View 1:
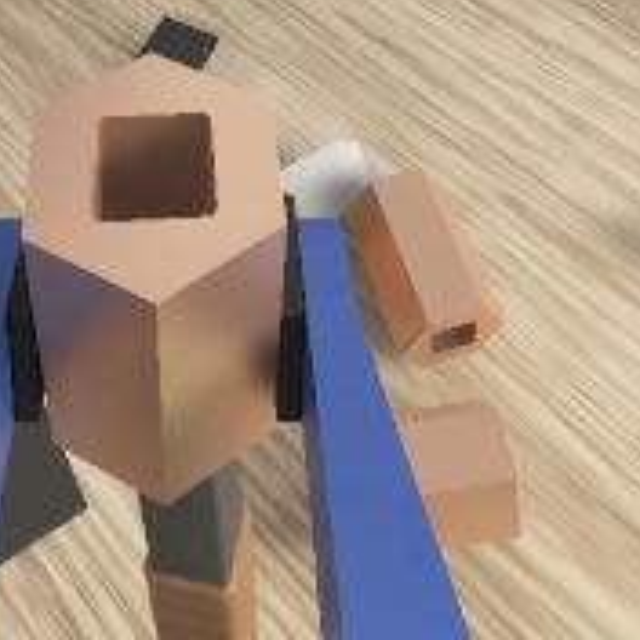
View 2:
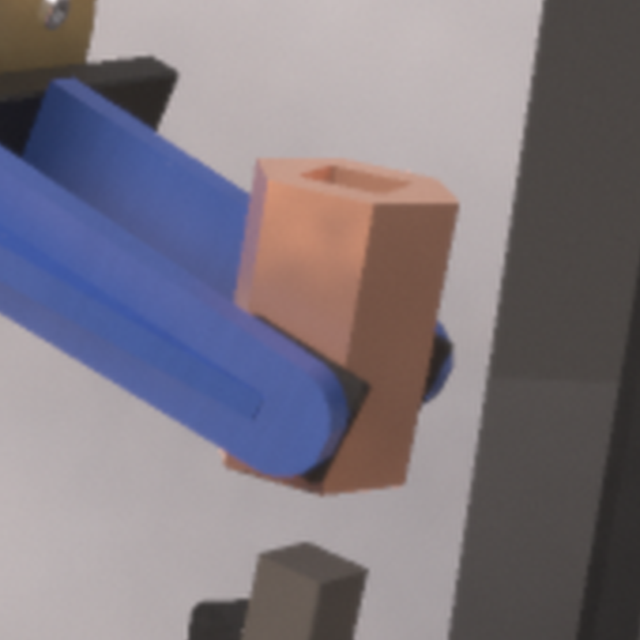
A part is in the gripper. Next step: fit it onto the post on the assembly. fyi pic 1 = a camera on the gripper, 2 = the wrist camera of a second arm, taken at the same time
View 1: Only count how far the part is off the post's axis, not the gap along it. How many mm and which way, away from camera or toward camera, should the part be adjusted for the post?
3.4 mm away from the camera.
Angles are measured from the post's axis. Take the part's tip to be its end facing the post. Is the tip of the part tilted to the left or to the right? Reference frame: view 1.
The tip is tilted to the left.
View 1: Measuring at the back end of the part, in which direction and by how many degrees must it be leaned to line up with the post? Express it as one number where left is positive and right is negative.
+2.9°
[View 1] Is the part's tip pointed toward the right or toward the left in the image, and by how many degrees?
Toward the left, 2.9°
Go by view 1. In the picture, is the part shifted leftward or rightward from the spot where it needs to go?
It's shifted leftward.
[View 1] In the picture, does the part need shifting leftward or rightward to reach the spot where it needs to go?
It needs shifting rightward.
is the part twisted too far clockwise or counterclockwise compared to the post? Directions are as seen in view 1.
counterclockwise
